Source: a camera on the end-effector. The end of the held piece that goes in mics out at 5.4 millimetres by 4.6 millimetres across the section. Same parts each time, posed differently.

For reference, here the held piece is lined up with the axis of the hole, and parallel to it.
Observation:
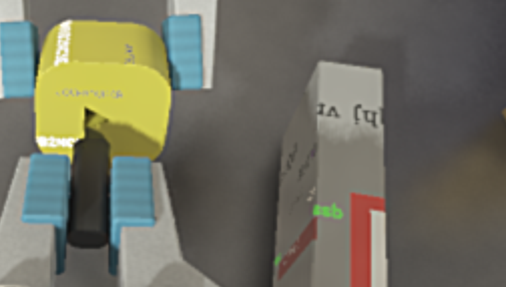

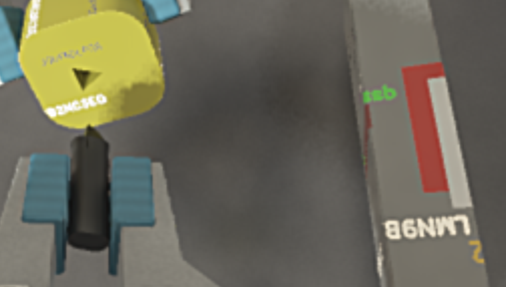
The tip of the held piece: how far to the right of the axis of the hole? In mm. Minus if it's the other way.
1.2
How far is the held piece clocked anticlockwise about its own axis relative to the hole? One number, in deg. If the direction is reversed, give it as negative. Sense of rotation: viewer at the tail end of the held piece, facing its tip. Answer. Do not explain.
-38
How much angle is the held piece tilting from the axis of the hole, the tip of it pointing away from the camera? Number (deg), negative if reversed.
0
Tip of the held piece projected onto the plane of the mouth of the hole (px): [91, 91]

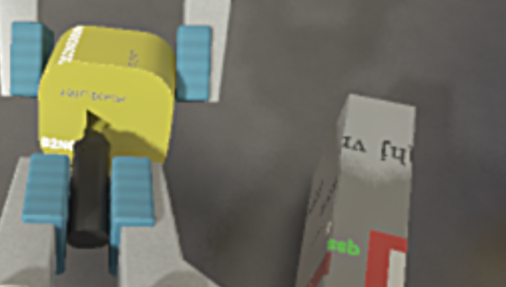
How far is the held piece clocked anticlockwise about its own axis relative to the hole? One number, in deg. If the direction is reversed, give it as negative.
6
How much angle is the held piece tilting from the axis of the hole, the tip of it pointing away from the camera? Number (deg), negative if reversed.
-2
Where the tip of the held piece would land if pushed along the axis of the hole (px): [95, 122]

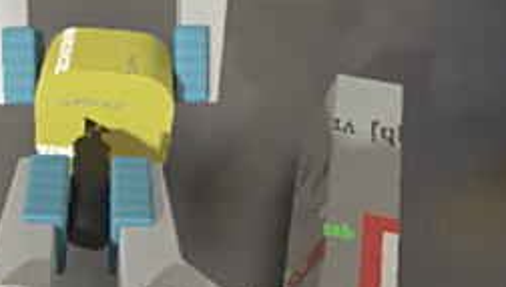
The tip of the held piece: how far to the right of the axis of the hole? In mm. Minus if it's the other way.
-0.2
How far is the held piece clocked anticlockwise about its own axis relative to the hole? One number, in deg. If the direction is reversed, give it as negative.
-22
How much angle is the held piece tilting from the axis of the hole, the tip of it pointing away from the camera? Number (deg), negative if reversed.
1
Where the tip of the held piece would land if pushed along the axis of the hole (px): [92, 129]

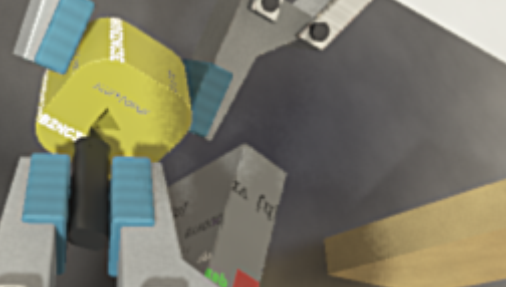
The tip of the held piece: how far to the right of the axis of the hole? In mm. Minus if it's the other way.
-2.6
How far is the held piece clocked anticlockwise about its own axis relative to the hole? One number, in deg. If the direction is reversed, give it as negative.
12
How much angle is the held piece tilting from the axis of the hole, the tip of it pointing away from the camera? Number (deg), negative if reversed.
0
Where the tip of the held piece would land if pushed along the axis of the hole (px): [92, 125]

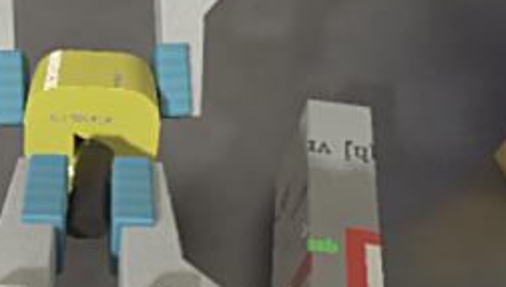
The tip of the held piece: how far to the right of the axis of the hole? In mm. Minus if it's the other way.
3.0
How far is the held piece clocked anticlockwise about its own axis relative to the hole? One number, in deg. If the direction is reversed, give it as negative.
2
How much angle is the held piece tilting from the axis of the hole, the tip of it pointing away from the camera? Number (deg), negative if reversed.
5
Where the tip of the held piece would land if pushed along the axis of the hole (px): [96, 140]
